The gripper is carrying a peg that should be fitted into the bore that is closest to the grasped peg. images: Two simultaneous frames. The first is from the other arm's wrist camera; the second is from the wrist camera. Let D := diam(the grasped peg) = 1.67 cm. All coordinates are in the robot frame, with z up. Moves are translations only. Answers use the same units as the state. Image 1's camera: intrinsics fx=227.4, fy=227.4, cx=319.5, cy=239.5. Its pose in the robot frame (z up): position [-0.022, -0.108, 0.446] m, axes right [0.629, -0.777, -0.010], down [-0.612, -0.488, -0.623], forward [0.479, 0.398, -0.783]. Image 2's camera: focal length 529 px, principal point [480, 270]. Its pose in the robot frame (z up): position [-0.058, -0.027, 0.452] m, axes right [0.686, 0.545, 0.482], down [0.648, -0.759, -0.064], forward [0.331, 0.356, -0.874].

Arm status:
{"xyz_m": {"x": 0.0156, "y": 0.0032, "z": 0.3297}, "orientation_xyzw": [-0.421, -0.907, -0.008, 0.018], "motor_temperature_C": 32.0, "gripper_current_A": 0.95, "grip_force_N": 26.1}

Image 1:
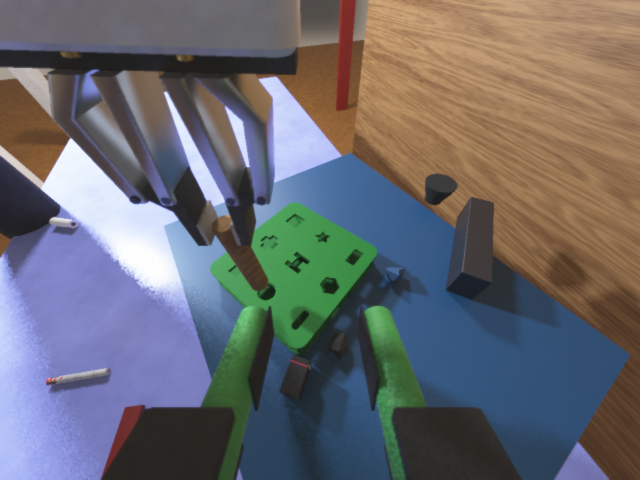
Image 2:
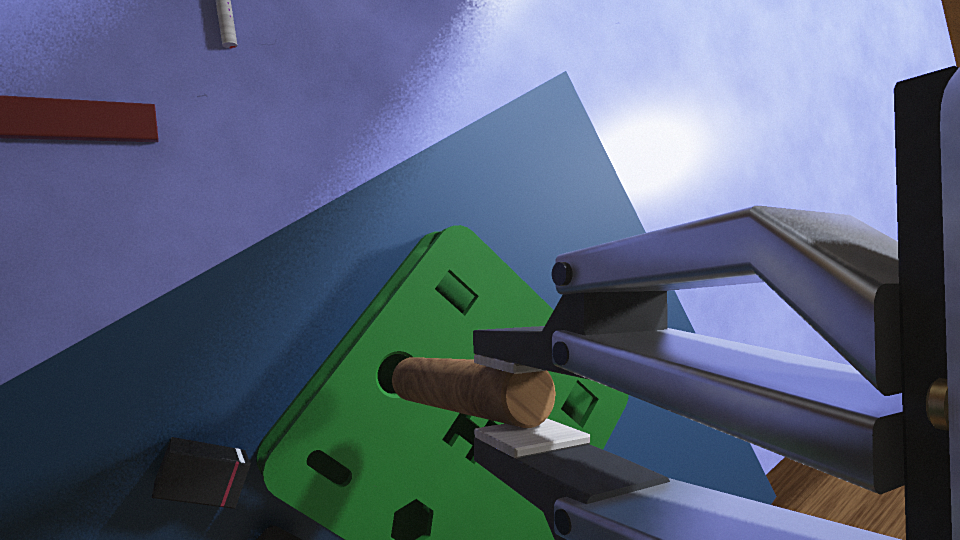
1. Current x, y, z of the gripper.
{"x": 0.0156, "y": 0.0032, "z": 0.3297}
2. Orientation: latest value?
[-0.421, -0.907, -0.008, 0.018]
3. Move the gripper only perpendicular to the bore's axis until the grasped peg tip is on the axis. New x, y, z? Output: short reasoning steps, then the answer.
Now at {"x": 0.0156, "y": 0.0032, "z": 0.3297}
Move by {"x": 0.0035, "y": 0.0012, "z": 0.0000}
x: 0.0156 + 0.0035 = 0.0191
y: 0.0032 + 0.0012 = 0.0044
z: 0.3297 + 0.0000 = 0.3297
Final answer: {"x": 0.0191, "y": 0.0044, "z": 0.3297}
